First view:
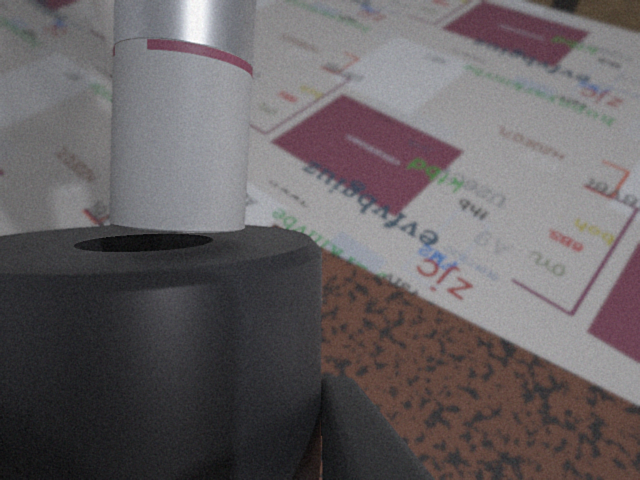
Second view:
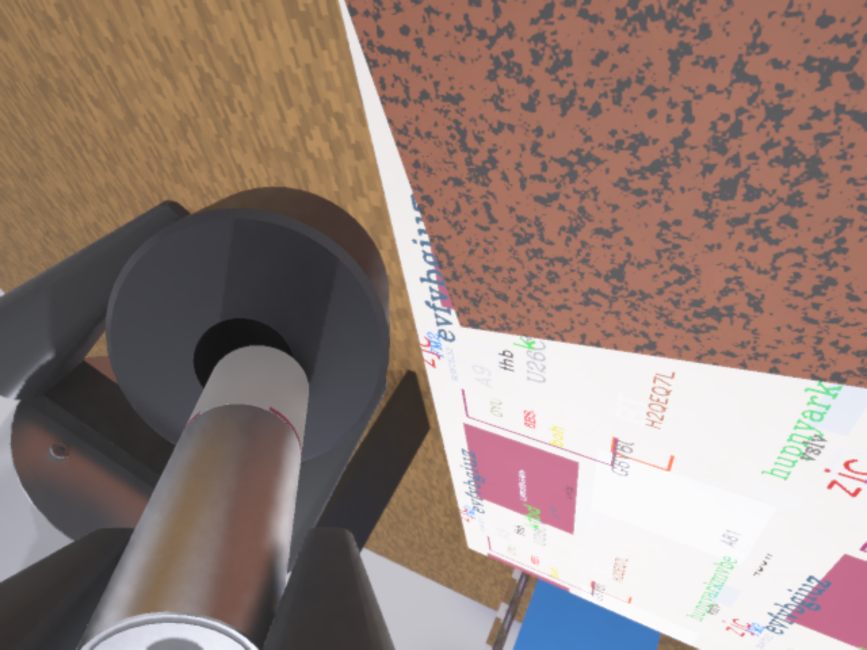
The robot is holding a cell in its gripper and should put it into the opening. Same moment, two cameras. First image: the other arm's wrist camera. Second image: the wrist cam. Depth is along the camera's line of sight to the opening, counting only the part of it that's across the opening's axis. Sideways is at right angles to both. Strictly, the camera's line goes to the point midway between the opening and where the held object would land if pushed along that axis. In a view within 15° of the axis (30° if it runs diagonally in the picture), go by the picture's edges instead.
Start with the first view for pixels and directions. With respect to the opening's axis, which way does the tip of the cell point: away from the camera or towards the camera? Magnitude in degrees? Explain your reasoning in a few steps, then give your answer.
If it were straight, the cell would be seen about 84° from end-on
It's seen about 85° from end-on
Its rear end leans 85 - 84 = 1° away from the camera, so its tip points towards the camera
Answer: 1 deg towards
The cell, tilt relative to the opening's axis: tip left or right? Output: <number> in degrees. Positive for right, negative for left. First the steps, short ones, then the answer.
Tip at (179, 226)
30 mm back along its center line: (187, 35)
If it were straight, that would be at (172, 33)
The difference has a component of 14.7 px right
At about 6.76 px/mm, that's 14.7 / 6.76 = 2.2 mm
Its rear end leans asin(2.2 / 30) = 4° that way, so its tip points left
Answer: -4
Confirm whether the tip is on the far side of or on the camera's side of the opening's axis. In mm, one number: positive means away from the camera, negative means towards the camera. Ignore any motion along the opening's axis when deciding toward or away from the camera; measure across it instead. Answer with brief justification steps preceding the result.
The first view: tip at (179, 226), opening at (147, 241)
The second view: tip at (259, 389), opening at (244, 365)
Let g be the gap along the axis, d the offset away from the first view's camera, and s the offset to the right in the first view
s ≈ 5.1 mm
In the first view it looks 2.2 mm out along the axis: 0.99 g + 0.13 d = 2.2
In the second view it looks 3.1 mm out along the axis: 0.45 g - 0.89 d - 0.12 s = 3.1
Solving: g = 2.6 mm, d = -2.9 mm
Answer: -2.9
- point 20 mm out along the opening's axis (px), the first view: (141, 118)
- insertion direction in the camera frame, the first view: [0.00, 0.99, 0.13]
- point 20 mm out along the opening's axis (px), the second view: (219, 407)
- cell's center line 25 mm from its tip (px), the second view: (240, 454)
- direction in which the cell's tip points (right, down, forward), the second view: [-0.13, -0.34, 0.93]
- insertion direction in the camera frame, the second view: [-0.06, -0.33, 0.94]
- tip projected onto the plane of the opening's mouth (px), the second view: (262, 384)
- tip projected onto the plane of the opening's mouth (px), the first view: (180, 242)
